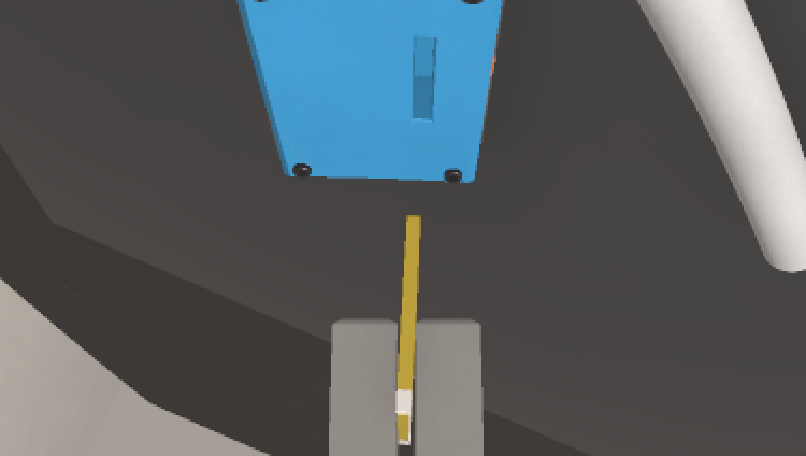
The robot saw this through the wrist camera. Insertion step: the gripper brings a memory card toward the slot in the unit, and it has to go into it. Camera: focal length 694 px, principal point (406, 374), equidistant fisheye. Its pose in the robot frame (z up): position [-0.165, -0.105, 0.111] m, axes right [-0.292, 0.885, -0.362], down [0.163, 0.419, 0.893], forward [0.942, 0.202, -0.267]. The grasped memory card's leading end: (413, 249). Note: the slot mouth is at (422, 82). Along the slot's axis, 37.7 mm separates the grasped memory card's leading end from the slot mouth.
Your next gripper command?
It's lined up and straight, so guide it straight in.
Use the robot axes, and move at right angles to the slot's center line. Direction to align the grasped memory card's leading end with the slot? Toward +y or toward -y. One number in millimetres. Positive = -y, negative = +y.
0.0
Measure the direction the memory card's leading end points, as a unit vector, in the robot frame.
[0.10, -0.30, -0.95]
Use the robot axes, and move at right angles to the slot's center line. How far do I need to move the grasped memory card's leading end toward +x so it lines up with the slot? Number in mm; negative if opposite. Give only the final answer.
-0.4
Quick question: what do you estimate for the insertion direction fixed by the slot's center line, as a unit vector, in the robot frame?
[0.10, -0.30, -0.95]
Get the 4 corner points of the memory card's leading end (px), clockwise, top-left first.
(407, 214), (420, 215), (418, 277), (407, 277)
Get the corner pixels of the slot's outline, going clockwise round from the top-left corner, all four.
(413, 37), (434, 38), (430, 121), (412, 120)
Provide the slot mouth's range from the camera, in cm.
14.2 cm
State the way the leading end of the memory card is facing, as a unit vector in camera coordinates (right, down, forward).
[0.05, -0.96, 0.28]
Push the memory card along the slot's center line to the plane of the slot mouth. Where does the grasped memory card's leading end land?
(421, 83)
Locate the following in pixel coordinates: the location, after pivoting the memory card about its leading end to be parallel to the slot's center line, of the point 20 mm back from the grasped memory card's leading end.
(407, 358)
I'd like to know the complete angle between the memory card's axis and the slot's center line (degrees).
0
